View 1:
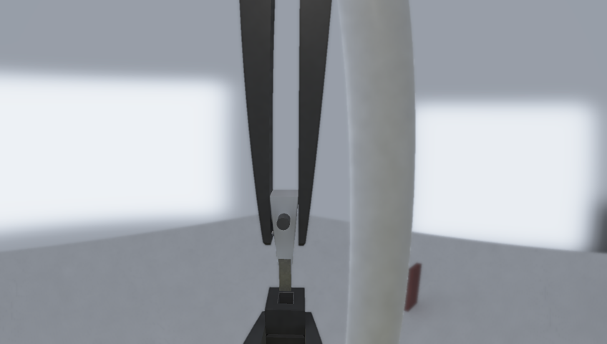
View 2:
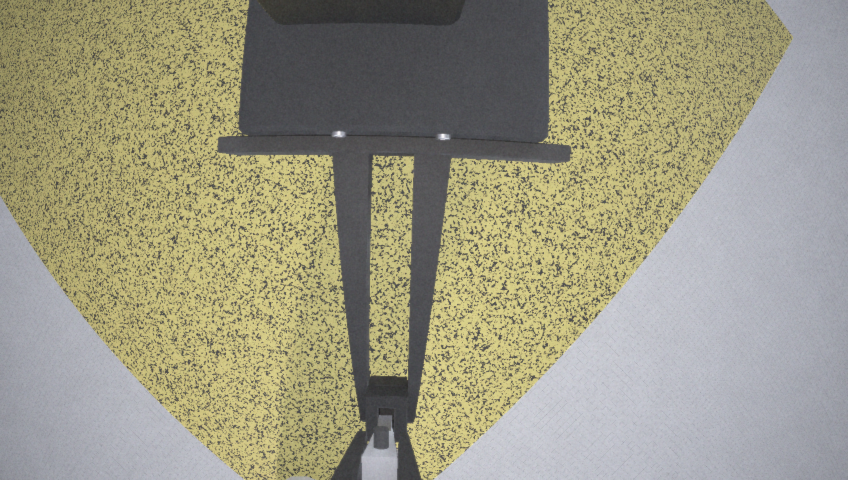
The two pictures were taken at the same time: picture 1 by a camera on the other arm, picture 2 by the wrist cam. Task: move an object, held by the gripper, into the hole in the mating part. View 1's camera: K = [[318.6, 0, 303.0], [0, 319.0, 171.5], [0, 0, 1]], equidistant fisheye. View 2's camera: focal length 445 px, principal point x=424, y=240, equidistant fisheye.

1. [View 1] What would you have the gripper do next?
It's lined up and straight, so slide it straight in.
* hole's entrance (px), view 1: x=285, y=297
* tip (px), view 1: x=285, y=286
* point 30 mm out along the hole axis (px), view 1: x=285, y=229
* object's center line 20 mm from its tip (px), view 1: x=285, y=241
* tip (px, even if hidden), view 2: x=385, y=425
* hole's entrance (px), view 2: x=386, y=419
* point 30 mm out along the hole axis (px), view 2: x=382, y=455
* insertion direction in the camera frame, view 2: [-0.04, 0.01, 1.00]
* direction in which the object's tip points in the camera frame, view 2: [-0.04, 0.01, 1.00]
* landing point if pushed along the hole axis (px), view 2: x=386, y=419
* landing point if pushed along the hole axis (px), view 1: x=285, y=297
